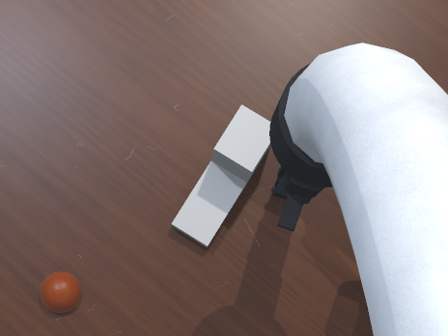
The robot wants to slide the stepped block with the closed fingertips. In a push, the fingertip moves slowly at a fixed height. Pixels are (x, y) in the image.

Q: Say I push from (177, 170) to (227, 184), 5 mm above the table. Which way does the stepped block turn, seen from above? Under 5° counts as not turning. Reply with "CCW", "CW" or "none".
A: CCW
